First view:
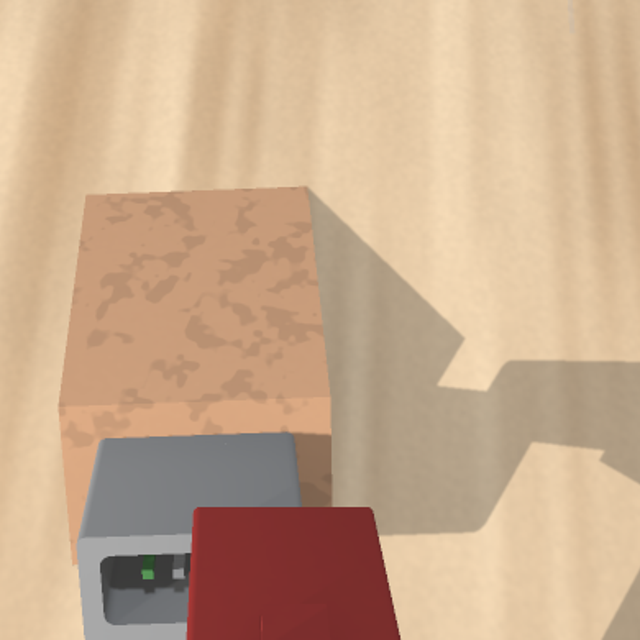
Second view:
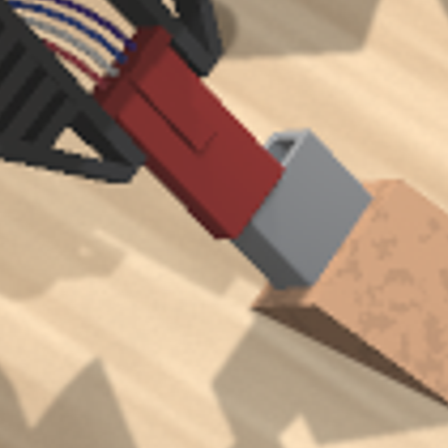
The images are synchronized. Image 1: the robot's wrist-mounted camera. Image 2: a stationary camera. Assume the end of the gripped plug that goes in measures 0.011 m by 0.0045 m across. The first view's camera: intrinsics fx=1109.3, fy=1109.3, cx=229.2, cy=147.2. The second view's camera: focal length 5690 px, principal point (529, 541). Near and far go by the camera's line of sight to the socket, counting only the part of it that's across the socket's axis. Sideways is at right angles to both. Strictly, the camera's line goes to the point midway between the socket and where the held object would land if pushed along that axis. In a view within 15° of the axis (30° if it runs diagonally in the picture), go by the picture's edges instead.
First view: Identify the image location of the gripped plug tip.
(282, 536)

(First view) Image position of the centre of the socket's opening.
(193, 588)

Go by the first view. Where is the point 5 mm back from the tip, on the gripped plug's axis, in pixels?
(286, 588)

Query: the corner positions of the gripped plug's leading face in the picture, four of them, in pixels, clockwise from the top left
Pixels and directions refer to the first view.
(193, 503), (373, 503), (370, 567), (193, 567)

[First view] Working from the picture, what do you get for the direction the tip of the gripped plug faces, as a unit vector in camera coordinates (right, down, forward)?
[0.00, -0.26, 0.97]

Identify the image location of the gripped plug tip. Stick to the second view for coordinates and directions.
(251, 206)

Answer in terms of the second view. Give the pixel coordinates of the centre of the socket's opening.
(260, 175)

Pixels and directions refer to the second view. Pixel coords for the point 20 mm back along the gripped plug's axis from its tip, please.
(142, 90)

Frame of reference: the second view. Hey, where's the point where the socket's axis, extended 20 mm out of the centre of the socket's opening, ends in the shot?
(152, 60)

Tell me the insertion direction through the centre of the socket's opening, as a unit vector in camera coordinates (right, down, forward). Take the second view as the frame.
[0.61, 0.64, 0.48]

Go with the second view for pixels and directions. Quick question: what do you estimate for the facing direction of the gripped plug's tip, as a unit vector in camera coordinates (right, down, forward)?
[0.61, 0.64, 0.48]

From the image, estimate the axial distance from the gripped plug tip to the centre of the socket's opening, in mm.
1 mm

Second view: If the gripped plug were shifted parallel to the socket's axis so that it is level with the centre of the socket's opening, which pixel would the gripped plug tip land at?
(255, 210)

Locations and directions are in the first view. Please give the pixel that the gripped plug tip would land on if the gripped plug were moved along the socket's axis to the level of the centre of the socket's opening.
(282, 528)

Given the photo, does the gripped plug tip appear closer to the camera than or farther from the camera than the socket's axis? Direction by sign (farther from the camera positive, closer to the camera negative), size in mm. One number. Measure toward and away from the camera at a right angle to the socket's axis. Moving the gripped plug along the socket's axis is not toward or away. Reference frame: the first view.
-4

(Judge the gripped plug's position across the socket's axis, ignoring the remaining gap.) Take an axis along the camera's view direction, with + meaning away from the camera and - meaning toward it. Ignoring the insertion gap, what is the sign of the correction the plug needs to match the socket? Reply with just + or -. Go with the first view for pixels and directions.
+

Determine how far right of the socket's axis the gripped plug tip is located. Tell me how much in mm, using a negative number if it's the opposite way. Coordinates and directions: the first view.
6

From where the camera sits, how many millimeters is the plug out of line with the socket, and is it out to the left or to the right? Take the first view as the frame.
6 mm, to the right

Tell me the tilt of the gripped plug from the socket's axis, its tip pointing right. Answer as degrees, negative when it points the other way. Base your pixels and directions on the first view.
0

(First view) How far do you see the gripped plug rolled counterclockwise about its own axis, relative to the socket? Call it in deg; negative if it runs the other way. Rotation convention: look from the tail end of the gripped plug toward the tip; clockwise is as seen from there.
-2

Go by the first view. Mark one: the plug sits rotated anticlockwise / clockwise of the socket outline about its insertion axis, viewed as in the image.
clockwise

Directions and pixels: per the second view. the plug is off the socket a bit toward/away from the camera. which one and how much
toward, 6 mm
